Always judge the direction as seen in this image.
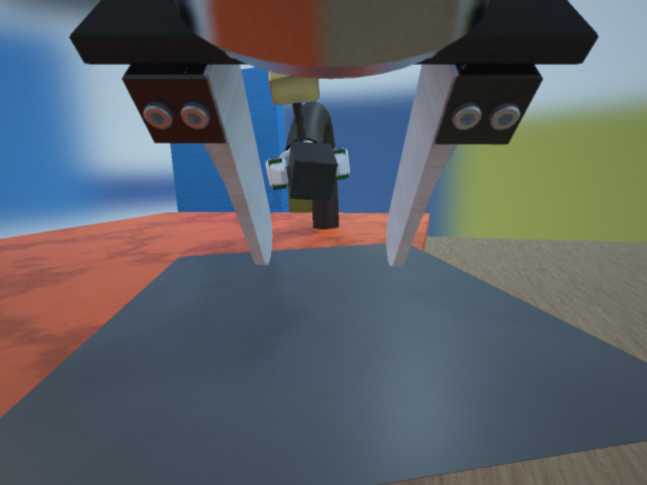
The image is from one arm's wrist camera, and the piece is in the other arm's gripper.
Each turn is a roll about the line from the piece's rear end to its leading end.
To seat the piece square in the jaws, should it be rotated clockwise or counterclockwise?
Counterclockwise
